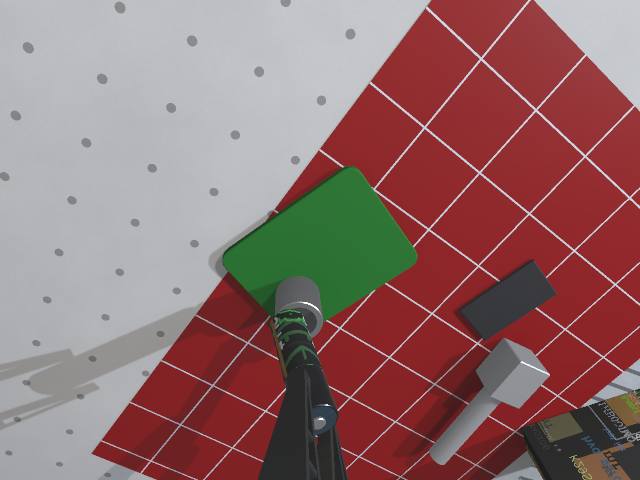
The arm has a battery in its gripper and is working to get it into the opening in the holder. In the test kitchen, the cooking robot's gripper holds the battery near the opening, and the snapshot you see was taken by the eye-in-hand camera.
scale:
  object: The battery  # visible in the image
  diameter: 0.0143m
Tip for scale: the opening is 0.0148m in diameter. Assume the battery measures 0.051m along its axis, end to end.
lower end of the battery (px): x=287, y=322
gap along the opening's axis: 1.4 mm
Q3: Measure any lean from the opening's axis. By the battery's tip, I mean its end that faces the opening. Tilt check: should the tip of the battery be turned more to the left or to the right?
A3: right
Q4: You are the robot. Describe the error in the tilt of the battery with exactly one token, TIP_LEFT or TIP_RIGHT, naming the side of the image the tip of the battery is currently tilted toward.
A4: TIP_LEFT
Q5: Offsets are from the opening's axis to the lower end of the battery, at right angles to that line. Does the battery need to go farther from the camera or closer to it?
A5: Farther from the camera, by 1.3 mm.
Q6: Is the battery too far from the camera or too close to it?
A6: Too close to the camera, by 1.3 mm.
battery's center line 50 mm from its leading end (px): x=317, y=421
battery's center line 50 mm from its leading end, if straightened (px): x=288, y=416
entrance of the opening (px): x=299, y=322
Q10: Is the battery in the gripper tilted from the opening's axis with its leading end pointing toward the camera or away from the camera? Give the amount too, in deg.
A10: toward, 4°
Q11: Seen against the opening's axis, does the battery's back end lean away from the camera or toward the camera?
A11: away
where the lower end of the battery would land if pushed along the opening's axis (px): x=287, y=320
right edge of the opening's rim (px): x=316, y=321
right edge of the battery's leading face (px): x=304, y=319
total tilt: 12°
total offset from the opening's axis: 5.1 mm
